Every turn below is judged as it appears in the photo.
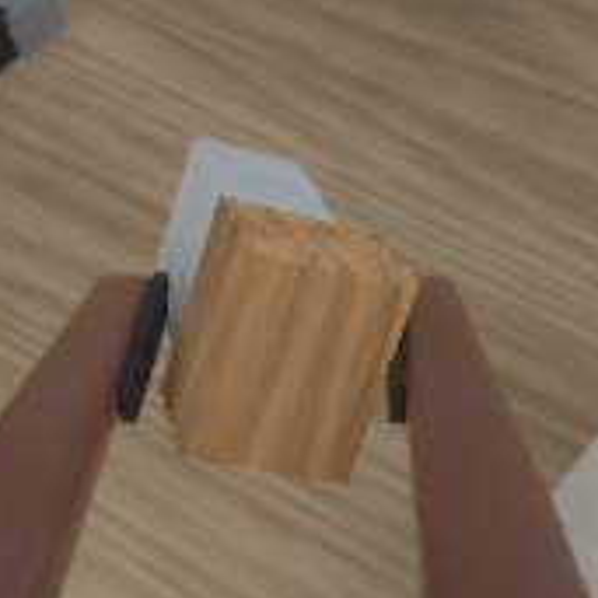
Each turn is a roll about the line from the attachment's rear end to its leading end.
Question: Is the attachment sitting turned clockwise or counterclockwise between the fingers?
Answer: Clockwise
